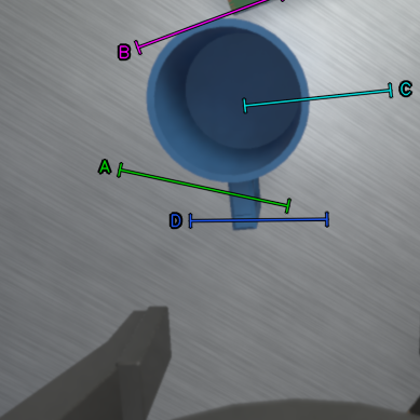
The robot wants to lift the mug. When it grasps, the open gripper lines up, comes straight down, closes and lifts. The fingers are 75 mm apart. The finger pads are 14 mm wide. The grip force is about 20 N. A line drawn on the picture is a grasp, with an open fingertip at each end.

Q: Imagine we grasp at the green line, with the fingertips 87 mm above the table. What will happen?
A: The fingers miss it, and close on air.
